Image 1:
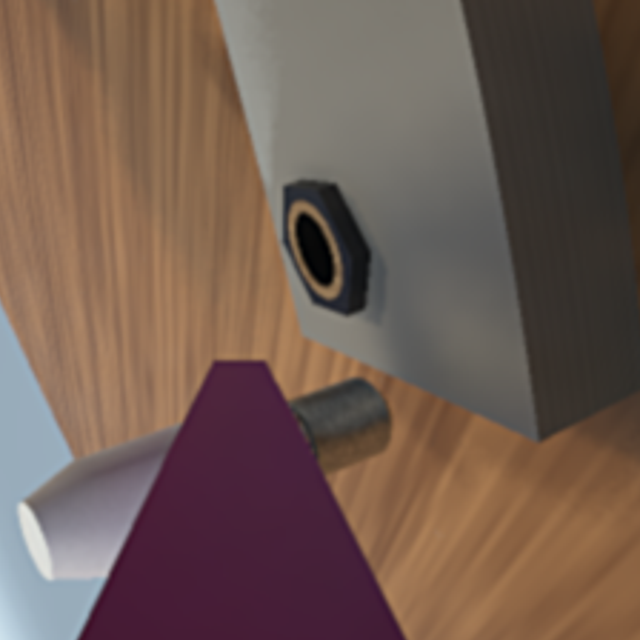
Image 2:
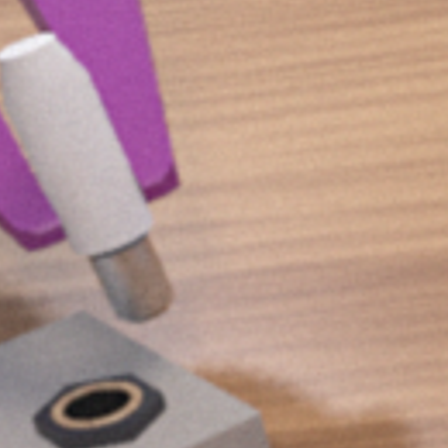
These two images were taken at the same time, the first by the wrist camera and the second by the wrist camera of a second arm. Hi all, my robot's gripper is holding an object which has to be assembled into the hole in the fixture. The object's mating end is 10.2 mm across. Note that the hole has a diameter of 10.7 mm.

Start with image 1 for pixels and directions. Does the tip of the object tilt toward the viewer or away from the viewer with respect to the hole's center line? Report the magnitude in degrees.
away, 10°
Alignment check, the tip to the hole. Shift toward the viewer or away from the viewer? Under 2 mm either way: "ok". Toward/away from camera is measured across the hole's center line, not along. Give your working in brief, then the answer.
Image 1: tip at (374, 412), hole at (314, 249)
Image 2: tip at (149, 312), hole at (97, 404)
Let g be the gap along the axis, d the offset away from image 1's camera, and s the offset downward in image 1
s ≈ 22.3 mm
In image 1 it looks -0.2 mm out along the axis: 0.91 g + 0.4 d - 0.04 s = -0.2
In image 2 it looks 12.2 mm out along the axis: 0.9 g - 0.33 d + 0.3 s = 12.2
Solving: g = 3.7 mm, d = -6.7 mm
Answer: away
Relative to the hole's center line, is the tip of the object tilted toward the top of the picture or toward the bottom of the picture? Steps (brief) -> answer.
Tip at (374, 412)
30 mm back along its center line: (163, 492)
If it were straight, that would be at (156, 508)
The difference has a component of 15.7 px toward the top of the picture
At about 8.76 px/mm, that's 15.7 / 8.76 = 1.8 mm
Its tail end leans asin(1.8 / 30) = 3° that way, so its tip points toward the bottom of the picture
Answer: down
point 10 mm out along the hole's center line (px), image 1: (248, 274)
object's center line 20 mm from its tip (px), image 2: (97, 201)
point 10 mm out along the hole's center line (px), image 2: (80, 346)
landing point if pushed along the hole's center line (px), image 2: (154, 332)
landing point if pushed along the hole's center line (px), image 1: (399, 401)
